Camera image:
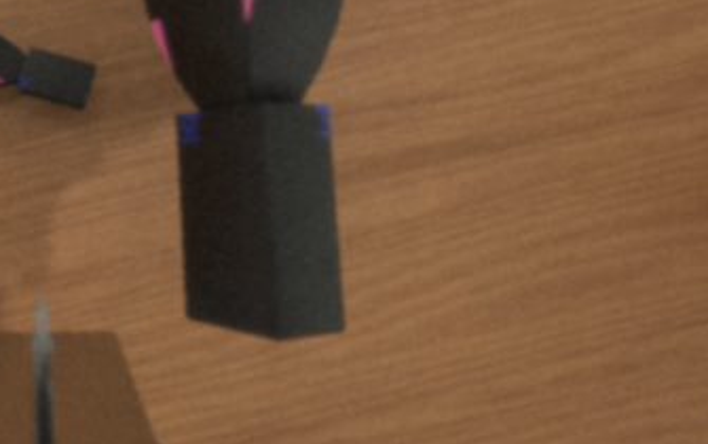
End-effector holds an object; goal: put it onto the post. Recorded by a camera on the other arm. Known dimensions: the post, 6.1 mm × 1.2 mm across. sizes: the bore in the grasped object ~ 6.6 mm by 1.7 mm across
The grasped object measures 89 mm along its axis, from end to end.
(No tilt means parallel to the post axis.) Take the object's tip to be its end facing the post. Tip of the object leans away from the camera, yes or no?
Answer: No
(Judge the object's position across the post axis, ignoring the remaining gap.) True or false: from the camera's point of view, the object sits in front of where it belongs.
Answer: True
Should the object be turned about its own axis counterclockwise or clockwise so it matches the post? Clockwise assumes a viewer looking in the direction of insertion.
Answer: Clockwise
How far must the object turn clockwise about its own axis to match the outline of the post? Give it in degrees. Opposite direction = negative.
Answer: 27
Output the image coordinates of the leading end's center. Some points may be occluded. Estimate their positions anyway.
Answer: (261, 325)
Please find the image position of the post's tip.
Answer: (41, 302)
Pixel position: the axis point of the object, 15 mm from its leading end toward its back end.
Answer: (251, 168)
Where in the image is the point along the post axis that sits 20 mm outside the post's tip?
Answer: (37, 130)
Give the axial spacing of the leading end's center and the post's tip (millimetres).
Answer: 1.4 mm
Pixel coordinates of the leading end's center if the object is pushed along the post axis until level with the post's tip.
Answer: (262, 340)
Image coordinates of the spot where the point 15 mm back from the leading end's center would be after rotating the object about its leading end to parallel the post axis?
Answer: (256, 169)
